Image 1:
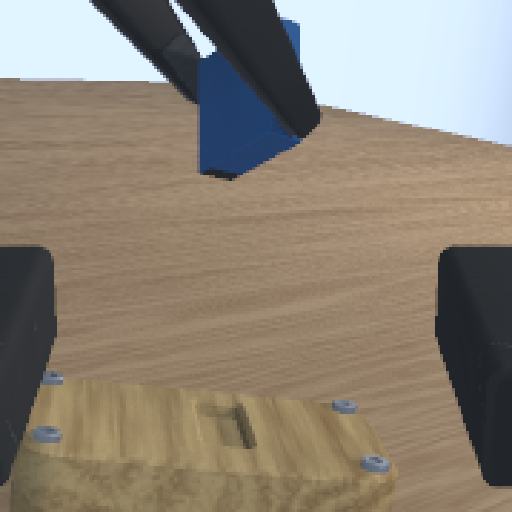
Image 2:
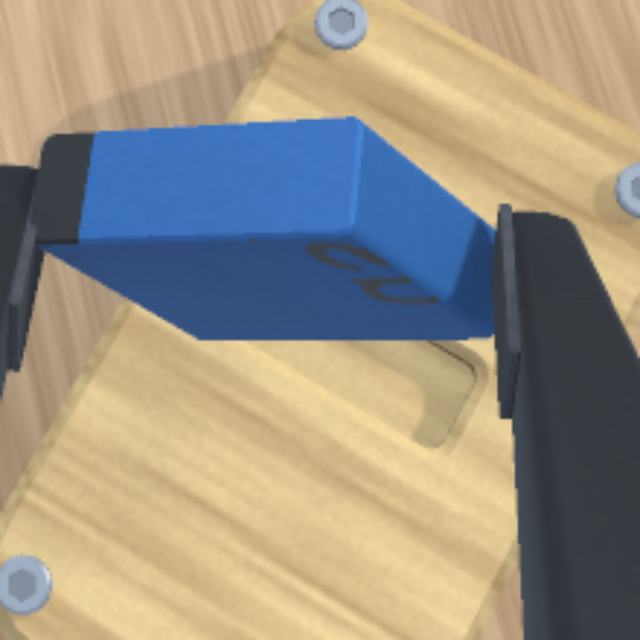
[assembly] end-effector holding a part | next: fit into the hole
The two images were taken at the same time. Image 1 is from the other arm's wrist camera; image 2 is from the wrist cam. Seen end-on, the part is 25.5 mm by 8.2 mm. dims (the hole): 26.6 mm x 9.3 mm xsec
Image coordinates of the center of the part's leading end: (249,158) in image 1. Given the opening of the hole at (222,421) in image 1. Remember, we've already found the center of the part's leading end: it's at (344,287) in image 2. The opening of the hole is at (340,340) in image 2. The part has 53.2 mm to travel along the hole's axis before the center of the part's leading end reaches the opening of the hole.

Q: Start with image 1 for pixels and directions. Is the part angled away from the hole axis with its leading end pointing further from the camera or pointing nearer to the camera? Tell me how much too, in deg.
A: Nearer, 30 degrees
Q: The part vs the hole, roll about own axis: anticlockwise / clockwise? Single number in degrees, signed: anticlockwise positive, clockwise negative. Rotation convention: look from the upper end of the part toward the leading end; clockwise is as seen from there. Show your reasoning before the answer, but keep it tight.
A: Across its leading end, its midline runs from (231,154) to (266,162)
Matched to the hole, that would run from (228,157) to (269,159)
So it's rolled about 25° anticlockwise
So: 25
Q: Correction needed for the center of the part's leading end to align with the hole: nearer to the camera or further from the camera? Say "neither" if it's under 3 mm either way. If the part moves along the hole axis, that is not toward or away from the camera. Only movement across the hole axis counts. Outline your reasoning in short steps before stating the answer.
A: Leading end at (249,158), hole at (222,421)
Gap along the axis ≈ 53.2 mm
Pushed straight in, it lands at (213,419)
Its miss has a component of 1.4 px further from the camera
Scale that way ≈ 1.58 px/mm
Offset = 1.4 / 1.58 = 0.9 mm
So: neither
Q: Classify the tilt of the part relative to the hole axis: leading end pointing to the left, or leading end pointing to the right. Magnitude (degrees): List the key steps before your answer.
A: Leading end at (249,158)
10 mm back along its center line: (248,110)
If it were straight, that would be at (256,106)
The difference has a component of 7.0 px to the left
At about 5.16 px/mm, that's 7.0 / 5.16 = 1.4 mm
Its upper end leans asin(1.4 / 10) = 8° that way, so its leading end points to the right
So: Right, 8 degrees
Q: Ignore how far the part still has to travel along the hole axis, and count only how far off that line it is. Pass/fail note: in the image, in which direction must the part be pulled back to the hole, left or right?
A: Right
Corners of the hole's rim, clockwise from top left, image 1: (194,398), (238,402), (252,446), (205,442)
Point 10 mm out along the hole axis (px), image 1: (229,374)
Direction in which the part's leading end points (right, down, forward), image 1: [0.01, 0.96, -0.27]
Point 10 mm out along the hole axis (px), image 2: (344,330)
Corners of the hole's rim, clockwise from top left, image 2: (245,230), (483,369), (438,454), (199,312)
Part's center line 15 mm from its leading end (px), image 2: (252,224)
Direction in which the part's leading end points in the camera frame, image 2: [0.50, 0.46, 0.73]
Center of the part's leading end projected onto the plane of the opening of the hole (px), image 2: (321,350)
